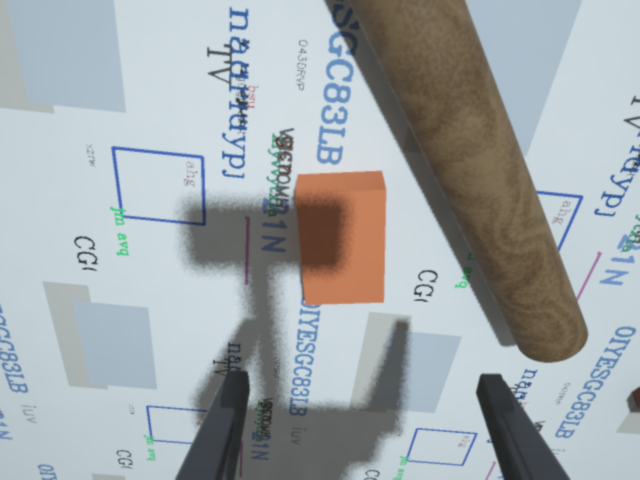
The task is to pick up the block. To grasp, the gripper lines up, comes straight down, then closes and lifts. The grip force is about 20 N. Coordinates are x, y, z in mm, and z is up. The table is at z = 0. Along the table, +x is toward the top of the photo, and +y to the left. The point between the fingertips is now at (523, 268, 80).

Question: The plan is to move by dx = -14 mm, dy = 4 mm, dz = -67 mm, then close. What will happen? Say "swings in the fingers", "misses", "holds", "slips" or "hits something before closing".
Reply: holds
